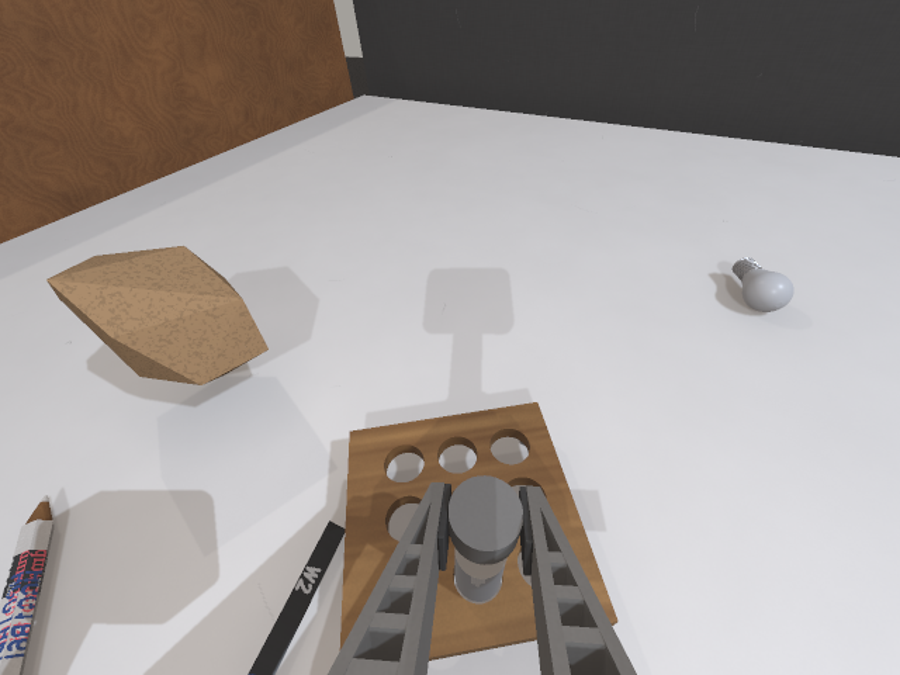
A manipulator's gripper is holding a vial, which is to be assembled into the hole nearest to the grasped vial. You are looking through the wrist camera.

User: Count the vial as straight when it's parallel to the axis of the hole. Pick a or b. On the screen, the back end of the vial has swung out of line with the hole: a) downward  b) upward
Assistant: b
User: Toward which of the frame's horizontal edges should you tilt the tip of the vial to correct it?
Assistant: Toward the top edge
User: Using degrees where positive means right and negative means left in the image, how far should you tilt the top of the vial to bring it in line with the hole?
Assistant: -2.8°
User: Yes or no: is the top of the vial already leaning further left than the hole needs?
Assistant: no
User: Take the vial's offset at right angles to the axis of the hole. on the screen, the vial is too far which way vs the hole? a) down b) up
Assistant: a
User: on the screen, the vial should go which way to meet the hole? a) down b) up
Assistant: b
